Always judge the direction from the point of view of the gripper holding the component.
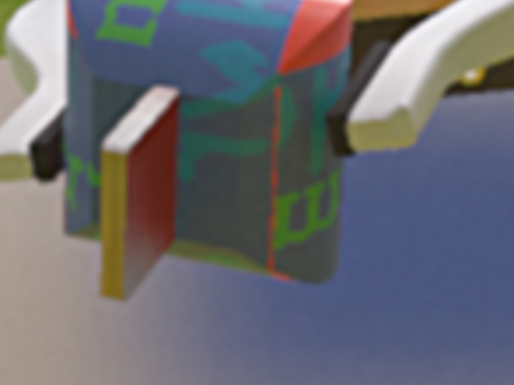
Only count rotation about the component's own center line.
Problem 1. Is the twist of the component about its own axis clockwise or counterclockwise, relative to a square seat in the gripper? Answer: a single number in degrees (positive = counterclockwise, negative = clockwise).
16
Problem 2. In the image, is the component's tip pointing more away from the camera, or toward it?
Toward
